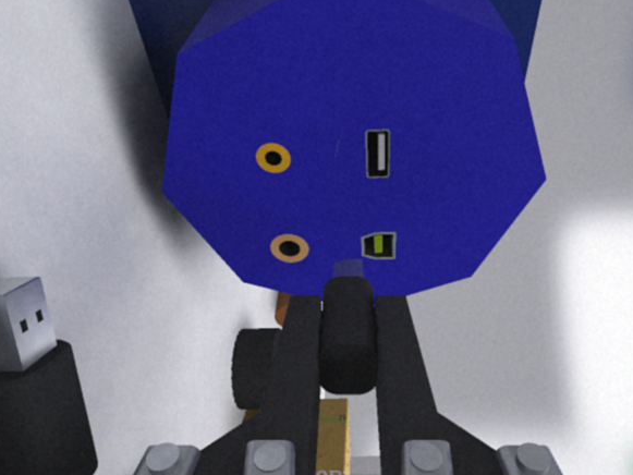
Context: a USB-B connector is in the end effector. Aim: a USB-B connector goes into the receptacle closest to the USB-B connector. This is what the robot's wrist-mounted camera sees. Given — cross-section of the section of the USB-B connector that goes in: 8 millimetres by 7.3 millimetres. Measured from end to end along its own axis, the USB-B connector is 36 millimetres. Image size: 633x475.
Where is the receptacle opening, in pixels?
[378, 246]
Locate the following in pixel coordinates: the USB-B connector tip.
[348, 271]
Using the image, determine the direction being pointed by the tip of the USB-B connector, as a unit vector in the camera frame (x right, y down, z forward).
[0.00, -0.53, 0.85]
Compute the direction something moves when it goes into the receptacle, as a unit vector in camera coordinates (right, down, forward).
[0.01, -0.69, 0.72]
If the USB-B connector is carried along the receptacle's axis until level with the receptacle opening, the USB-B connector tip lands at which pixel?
[348, 243]
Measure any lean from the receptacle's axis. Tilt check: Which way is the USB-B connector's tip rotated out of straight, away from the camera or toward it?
The tip is rotated 12° away from the camera.
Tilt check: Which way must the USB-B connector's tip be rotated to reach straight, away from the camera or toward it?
The tip must be rotated 12° toward the camera.
